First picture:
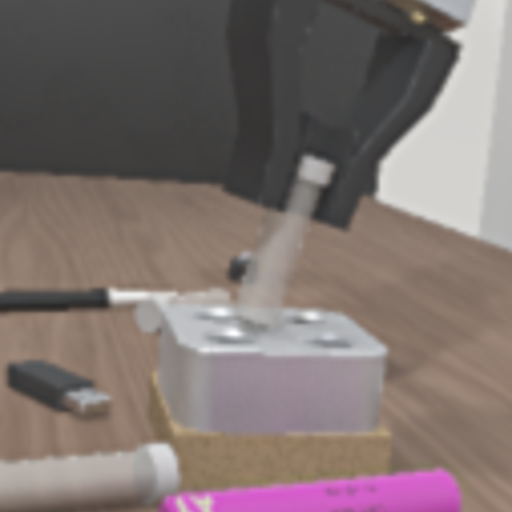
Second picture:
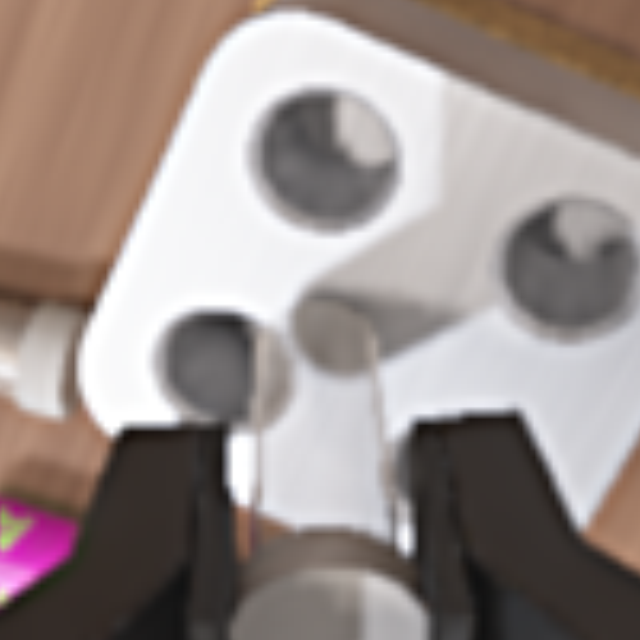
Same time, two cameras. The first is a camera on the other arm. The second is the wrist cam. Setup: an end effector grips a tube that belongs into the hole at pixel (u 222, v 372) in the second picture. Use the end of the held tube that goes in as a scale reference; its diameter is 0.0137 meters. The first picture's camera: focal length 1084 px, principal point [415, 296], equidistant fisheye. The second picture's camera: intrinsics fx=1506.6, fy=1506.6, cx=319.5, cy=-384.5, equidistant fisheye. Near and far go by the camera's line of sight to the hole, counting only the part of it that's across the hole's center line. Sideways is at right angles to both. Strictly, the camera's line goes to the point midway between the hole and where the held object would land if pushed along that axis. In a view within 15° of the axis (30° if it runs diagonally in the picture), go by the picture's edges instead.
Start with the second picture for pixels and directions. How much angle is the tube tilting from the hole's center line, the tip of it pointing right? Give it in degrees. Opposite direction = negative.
-13

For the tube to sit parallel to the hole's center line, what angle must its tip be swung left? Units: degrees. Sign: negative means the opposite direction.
-13

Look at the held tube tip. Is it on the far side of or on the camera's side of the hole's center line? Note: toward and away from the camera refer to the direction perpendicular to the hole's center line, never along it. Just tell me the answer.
camera's side

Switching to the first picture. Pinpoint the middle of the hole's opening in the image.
[230, 337]

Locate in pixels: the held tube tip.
[253, 322]

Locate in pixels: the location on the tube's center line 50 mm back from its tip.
[304, 168]

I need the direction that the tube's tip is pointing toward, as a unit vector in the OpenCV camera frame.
[-0.32, 0.94, 0.07]

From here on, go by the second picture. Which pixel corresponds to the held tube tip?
[316, 348]

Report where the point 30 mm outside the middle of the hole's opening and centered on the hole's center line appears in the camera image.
[144, 489]

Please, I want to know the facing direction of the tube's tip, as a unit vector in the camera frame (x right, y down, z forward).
[-0.02, -0.02, 1.00]

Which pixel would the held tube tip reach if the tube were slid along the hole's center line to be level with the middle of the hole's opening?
[320, 339]

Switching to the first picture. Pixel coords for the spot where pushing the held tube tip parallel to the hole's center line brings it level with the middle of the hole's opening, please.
[252, 330]

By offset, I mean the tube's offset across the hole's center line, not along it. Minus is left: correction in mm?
-6.5 mm

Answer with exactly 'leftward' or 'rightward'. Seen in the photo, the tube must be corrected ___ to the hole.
leftward

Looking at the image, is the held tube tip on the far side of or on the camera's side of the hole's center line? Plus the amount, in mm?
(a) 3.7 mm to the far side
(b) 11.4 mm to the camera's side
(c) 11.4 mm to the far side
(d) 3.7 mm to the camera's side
c

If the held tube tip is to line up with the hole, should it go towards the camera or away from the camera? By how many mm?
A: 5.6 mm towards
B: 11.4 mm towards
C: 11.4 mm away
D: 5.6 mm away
B
